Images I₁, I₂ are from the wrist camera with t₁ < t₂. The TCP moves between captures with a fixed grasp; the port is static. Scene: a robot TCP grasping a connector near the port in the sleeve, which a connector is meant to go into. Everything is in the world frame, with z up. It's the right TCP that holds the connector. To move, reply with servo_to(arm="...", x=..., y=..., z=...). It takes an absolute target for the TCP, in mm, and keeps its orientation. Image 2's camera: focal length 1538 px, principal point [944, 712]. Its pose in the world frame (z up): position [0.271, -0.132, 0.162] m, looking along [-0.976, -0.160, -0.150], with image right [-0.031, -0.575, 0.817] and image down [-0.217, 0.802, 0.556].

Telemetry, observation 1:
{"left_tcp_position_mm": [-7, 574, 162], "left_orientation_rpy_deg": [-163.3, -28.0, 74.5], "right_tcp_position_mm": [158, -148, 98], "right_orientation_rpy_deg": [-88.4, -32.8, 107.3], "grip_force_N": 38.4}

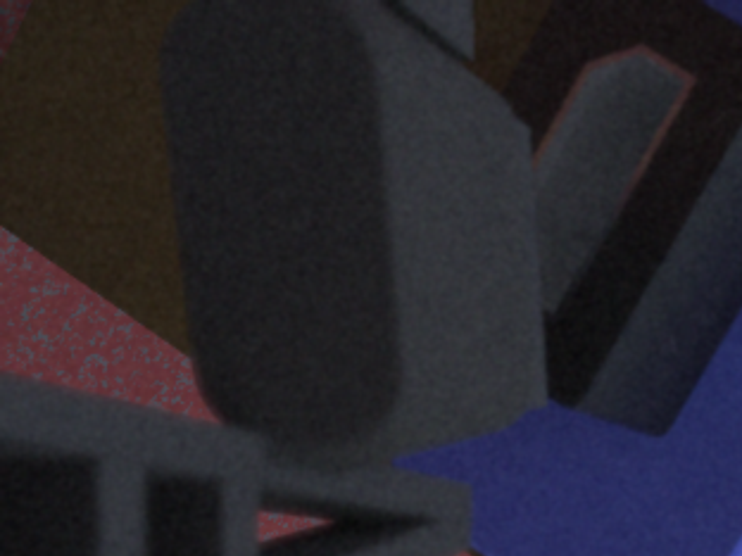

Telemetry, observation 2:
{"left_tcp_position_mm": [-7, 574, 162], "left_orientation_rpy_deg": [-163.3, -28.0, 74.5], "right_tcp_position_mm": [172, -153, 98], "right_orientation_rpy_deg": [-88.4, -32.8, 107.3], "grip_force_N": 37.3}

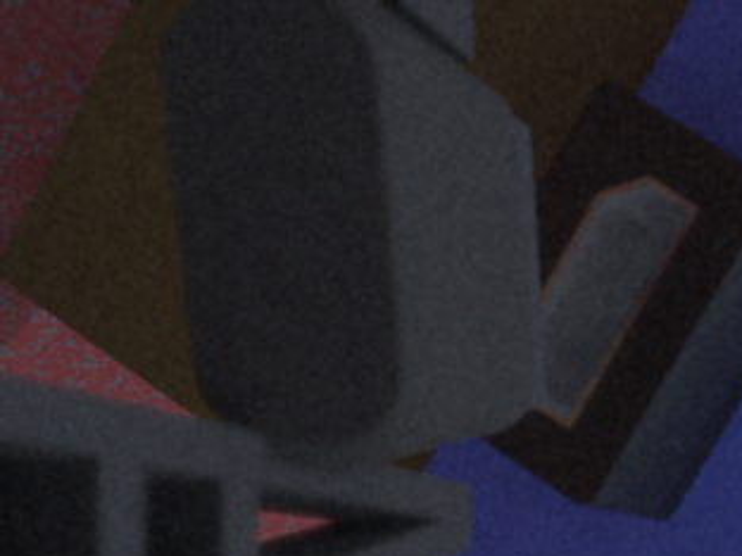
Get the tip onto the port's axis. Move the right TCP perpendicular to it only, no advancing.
servo_to(arm="right", x=173, y=-155, z=98)
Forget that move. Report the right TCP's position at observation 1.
[158, -148, 98]
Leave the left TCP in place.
servo_to(arm="left", x=-7, y=574, z=162)
